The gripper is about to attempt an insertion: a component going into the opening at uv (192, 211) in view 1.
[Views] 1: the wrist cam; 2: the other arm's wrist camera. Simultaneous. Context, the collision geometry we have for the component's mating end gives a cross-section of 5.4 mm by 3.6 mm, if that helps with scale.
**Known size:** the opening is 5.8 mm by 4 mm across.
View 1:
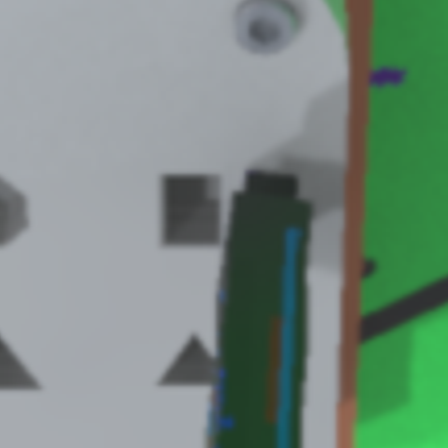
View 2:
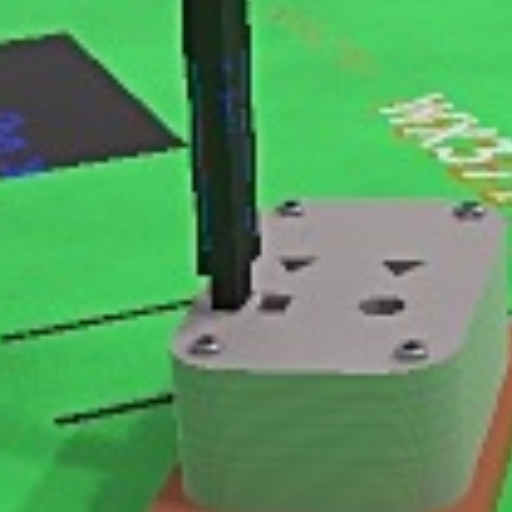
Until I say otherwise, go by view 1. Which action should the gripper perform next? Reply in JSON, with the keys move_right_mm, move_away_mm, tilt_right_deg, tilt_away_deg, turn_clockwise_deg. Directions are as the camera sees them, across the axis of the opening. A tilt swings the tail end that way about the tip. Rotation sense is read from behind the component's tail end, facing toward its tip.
{"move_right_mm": -5.0, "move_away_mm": 0.9, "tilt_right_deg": 2, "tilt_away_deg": 2, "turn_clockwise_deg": -7}
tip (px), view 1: x=266, y=204
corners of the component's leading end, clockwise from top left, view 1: x=245, y=167, x=298, y=174, x=286, y=240, x=235, y=233
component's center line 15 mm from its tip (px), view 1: x=259, y=335
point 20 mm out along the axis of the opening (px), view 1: x=189, y=401
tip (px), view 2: x=232, y=303
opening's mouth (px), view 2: x=272, y=303
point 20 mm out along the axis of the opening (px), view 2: x=260, y=154
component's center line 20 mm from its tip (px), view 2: x=223, y=156
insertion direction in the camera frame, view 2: [0.04, 0.91, 0.42]
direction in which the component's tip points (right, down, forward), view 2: [0.00, 0.89, 0.46]
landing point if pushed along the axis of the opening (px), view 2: x=232, y=305
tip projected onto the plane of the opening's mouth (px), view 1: x=266, y=201
